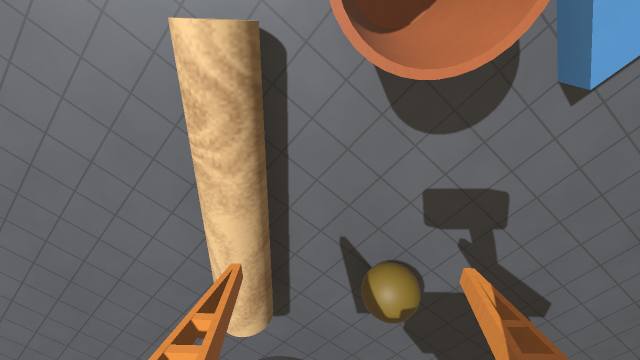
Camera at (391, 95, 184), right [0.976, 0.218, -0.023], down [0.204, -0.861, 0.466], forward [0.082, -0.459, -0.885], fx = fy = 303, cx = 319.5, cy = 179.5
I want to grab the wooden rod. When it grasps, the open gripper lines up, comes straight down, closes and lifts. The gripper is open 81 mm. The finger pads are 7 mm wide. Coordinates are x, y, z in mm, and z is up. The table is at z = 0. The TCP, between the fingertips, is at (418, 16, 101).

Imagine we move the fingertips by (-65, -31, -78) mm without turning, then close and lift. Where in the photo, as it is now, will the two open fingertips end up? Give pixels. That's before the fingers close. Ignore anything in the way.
(165, 196) and (293, 198)

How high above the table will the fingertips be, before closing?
22 mm

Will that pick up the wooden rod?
Yes.

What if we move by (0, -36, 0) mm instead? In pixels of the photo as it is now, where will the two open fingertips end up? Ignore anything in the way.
(233, 331) and (424, 336)

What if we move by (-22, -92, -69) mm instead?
(222, 287) and (337, 290)

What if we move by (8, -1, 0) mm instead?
(264, 275) and (481, 280)

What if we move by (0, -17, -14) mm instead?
(246, 274) and (432, 278)

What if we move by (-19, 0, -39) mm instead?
(222, 204) and (391, 207)

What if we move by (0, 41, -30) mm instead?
(271, 141) and (476, 144)

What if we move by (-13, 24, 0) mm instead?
(209, 210) and (454, 214)
